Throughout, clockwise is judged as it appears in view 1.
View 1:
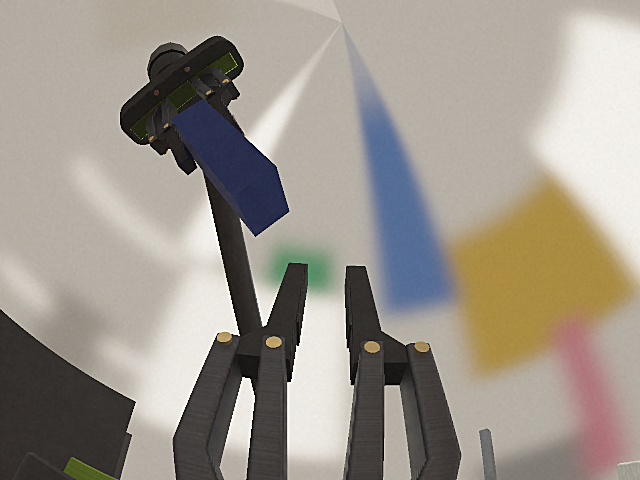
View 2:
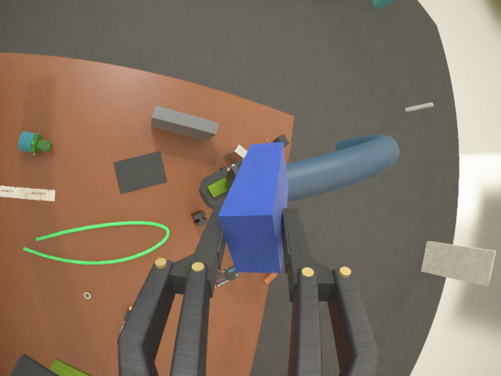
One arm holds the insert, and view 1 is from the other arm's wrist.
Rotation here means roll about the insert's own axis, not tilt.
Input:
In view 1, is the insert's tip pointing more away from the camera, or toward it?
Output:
Toward

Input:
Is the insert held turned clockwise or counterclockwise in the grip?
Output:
Clockwise
